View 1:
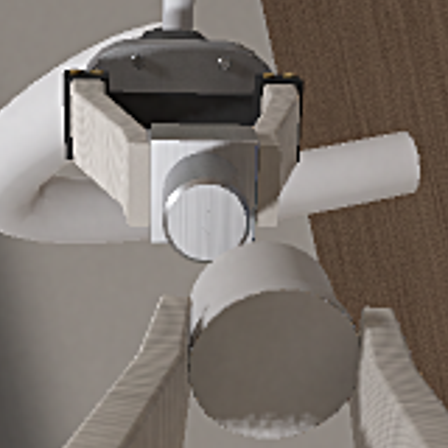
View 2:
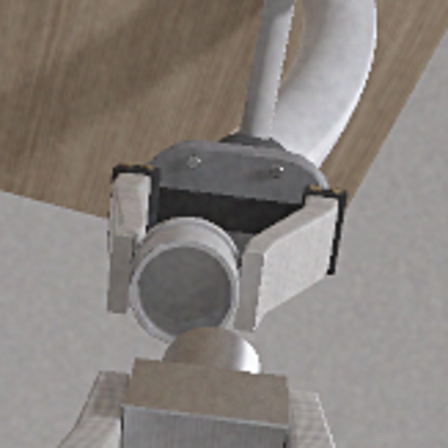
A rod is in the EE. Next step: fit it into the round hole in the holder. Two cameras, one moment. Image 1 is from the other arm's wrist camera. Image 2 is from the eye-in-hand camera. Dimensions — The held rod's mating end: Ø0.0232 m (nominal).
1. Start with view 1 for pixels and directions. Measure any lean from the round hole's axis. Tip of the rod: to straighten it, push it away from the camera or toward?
Away

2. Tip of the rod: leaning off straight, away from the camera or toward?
Toward

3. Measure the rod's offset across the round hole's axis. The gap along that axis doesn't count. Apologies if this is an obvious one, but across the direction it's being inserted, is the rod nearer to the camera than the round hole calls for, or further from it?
further

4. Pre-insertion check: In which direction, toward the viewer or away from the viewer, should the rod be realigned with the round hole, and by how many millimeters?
Toward the viewer, 1.6 mm

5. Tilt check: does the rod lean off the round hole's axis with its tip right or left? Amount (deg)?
1° left
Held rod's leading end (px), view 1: (207, 222)
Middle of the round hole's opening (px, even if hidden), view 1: (261, 306)
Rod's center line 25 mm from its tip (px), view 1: (203, 196)
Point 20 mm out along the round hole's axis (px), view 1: (251, 265)
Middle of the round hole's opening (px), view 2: (184, 294)
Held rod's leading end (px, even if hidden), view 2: (210, 369)
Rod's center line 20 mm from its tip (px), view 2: (205, 410)
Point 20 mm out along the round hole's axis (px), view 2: (182, 314)
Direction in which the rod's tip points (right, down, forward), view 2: [0.09, -0.48, 0.87]
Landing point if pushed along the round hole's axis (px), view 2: (210, 308)
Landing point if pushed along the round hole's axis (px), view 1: (224, 320)
